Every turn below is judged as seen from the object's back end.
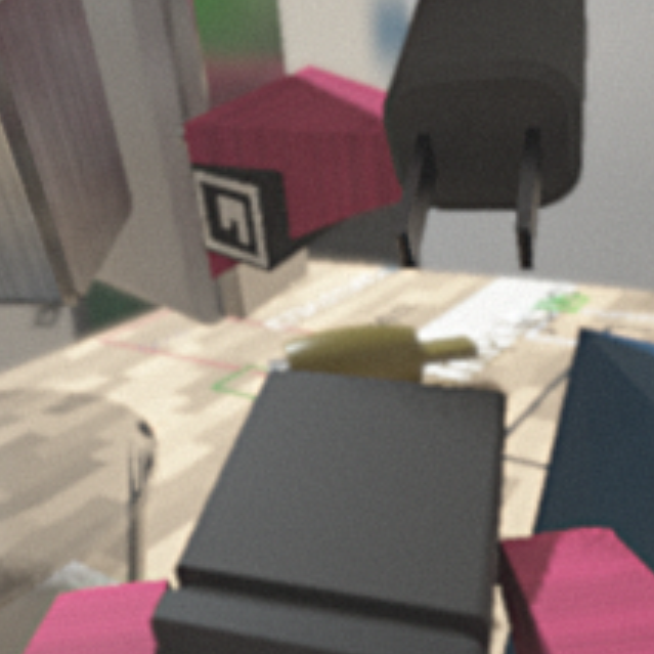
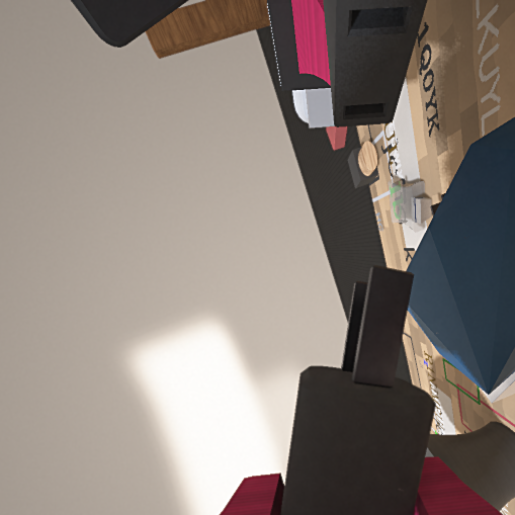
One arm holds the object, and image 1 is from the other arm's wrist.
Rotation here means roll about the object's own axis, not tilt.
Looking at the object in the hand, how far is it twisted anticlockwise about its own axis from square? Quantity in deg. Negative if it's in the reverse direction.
-5
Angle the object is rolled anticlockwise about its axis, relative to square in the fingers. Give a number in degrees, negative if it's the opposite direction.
-5
